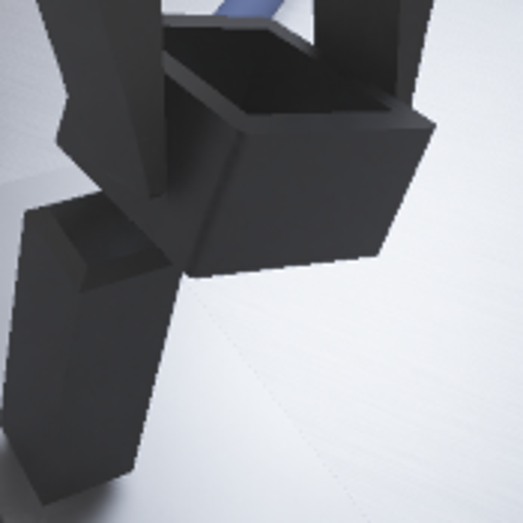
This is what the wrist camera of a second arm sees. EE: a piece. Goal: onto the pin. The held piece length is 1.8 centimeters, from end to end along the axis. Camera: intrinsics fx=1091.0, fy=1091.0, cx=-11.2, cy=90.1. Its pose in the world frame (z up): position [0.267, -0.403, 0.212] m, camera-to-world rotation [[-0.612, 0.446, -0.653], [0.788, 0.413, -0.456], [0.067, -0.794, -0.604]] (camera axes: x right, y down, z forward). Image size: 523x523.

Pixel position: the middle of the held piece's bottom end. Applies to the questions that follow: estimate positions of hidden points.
[211, 197]

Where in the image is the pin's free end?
[105, 224]

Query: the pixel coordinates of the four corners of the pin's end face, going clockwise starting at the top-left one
[46, 205], [121, 185], [166, 242], [87, 266]

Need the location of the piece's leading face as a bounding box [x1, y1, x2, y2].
[49, 133, 383, 281]

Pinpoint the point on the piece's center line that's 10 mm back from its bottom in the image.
[237, 127]

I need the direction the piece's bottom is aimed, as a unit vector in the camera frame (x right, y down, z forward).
[-0.23, 0.89, 0.41]

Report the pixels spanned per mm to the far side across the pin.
5.4

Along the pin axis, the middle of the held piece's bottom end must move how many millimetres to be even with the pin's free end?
5.4 mm

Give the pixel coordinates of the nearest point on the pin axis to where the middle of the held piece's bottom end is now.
[111, 192]

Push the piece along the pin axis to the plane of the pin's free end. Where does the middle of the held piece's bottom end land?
[203, 228]

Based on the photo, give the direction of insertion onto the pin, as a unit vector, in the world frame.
[0.00, 0.00, -1.00]

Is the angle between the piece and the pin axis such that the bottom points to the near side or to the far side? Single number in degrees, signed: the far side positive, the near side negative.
-15

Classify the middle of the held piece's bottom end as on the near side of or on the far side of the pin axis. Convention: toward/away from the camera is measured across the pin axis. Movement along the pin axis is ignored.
Far side

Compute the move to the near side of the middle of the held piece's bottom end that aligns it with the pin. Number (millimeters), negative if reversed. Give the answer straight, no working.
3.4

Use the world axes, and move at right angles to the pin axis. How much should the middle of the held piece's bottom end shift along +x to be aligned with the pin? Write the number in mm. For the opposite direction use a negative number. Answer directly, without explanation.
7.8

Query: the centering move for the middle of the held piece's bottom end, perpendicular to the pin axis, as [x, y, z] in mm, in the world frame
[7.8, -9.9, 0.0]
